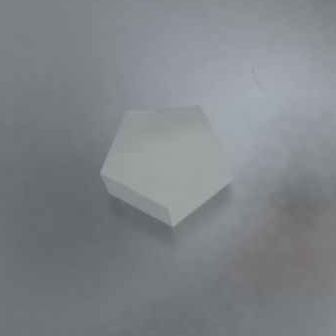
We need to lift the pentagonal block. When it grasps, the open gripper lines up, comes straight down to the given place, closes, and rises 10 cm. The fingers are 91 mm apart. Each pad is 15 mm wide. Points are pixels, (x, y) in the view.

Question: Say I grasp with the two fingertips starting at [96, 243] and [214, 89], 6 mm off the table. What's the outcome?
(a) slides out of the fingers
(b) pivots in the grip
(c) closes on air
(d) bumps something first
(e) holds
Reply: e
